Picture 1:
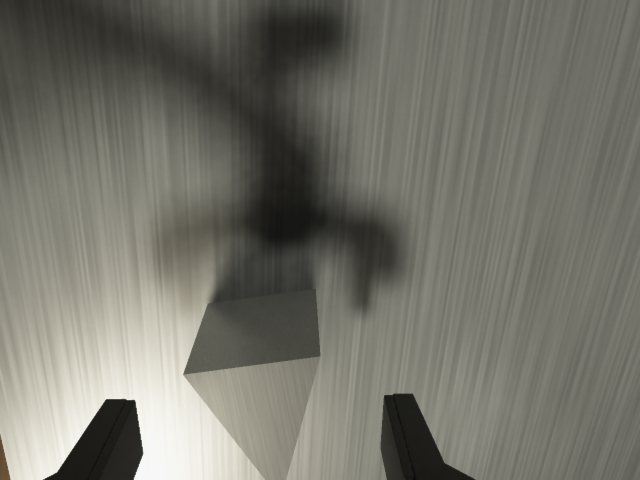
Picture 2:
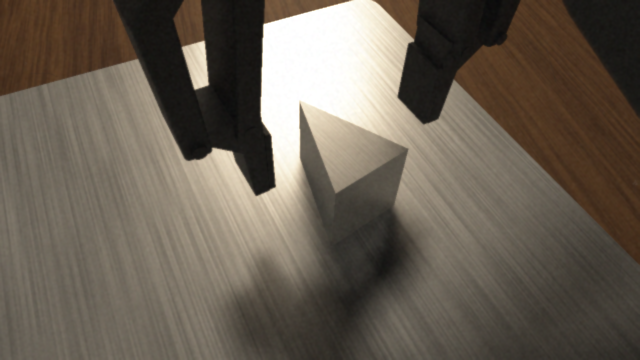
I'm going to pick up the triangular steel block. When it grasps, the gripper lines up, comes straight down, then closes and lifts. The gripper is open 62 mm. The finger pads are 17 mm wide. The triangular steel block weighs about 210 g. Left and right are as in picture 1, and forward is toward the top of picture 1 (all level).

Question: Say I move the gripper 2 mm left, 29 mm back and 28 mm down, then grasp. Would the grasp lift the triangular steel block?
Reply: Yes.
